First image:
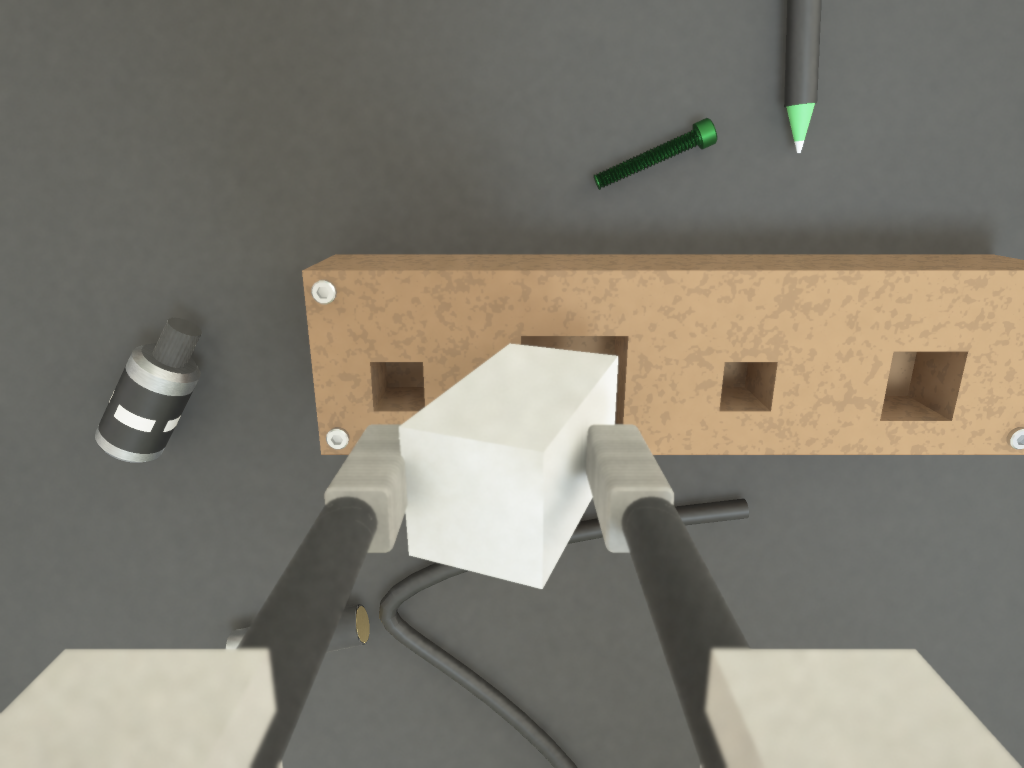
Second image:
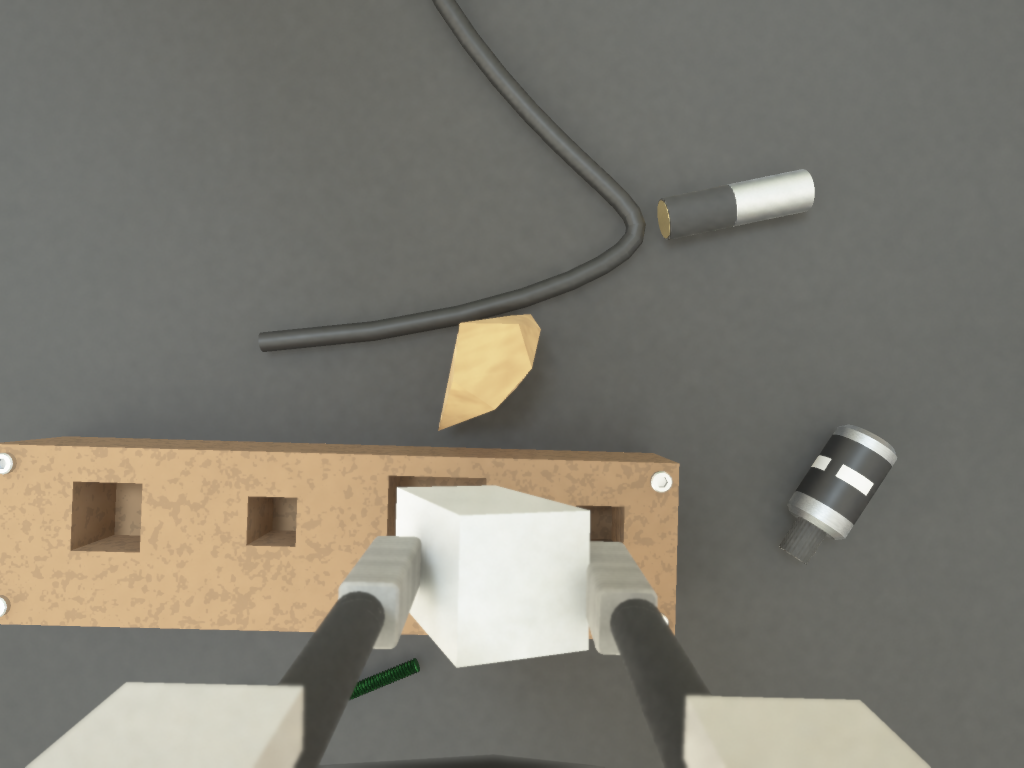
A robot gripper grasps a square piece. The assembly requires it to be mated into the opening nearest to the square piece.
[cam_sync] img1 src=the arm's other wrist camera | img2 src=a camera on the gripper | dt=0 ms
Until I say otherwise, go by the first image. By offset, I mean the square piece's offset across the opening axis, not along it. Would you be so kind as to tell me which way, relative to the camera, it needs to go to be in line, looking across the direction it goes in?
Away from the camera

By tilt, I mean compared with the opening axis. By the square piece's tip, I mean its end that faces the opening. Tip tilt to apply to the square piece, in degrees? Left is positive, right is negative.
+22°

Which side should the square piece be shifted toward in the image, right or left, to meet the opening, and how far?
Right, 4.0 mm
